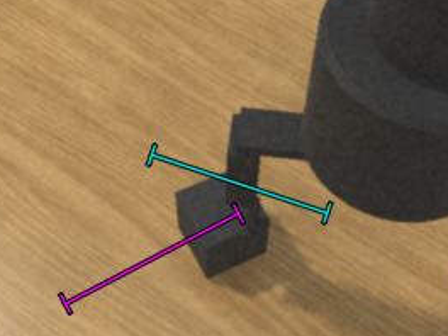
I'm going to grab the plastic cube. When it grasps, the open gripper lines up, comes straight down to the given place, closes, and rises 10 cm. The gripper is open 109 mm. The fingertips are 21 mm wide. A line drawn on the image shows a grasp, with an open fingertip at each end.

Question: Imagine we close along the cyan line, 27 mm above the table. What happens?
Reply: It slips out as the fingers close.
